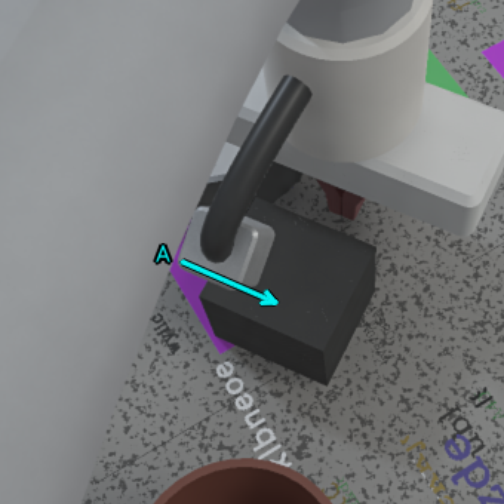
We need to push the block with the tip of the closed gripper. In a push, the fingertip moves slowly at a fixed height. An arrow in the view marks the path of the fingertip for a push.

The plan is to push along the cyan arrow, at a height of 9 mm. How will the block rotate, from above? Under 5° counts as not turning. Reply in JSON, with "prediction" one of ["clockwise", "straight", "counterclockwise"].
{"prediction": "straight"}
